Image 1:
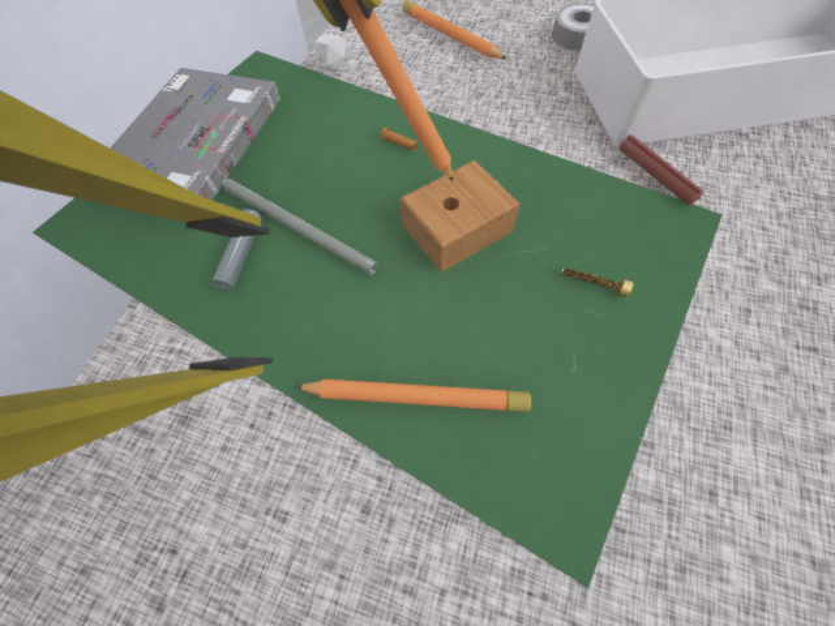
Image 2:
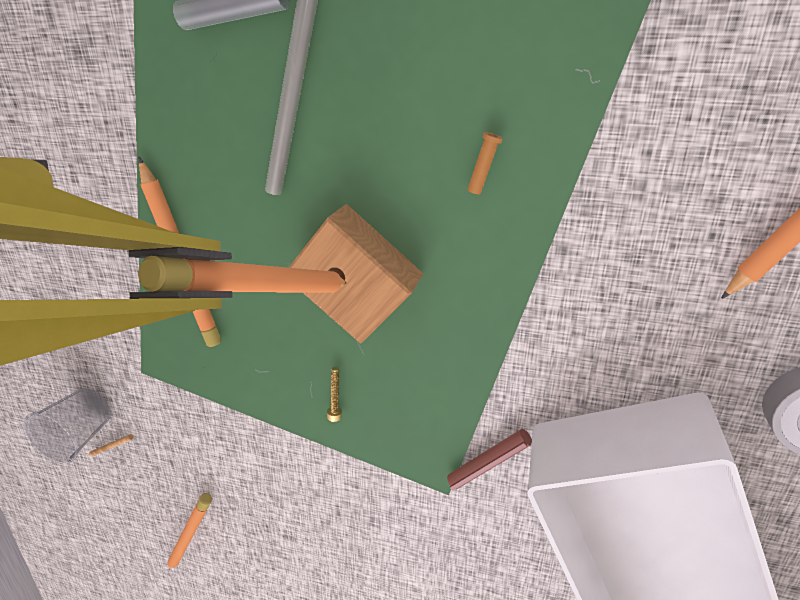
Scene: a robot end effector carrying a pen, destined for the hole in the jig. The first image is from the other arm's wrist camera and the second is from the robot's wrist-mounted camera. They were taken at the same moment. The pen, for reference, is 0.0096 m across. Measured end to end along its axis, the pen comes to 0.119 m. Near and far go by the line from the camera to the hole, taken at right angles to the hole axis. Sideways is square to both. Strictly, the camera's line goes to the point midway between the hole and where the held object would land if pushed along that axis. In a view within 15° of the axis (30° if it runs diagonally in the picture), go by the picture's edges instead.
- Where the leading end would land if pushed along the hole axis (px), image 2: (352,275)
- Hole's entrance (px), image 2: (335,276)
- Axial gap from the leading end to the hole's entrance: 9 mm
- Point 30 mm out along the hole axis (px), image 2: (310,302)
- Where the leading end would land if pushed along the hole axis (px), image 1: (451,191)
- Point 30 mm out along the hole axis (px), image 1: (453,162)
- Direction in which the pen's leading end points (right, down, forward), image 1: [0.46, 0.44, 0.77]

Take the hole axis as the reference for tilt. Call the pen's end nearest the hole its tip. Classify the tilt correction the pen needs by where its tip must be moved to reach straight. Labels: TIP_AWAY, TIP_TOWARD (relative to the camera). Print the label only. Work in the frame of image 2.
TIP_TOWARD

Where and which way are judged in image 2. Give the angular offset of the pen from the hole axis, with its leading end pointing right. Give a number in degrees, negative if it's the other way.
20
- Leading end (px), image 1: (452,179)
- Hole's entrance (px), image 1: (450,203)
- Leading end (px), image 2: (345,282)

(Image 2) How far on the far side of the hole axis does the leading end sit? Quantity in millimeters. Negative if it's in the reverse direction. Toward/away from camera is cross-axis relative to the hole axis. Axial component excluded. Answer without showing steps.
-7

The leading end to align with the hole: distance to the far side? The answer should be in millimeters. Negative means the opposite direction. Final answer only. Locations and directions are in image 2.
7
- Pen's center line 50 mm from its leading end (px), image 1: (412,107)

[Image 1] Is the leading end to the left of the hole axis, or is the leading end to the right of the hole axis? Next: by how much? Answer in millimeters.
0 mm
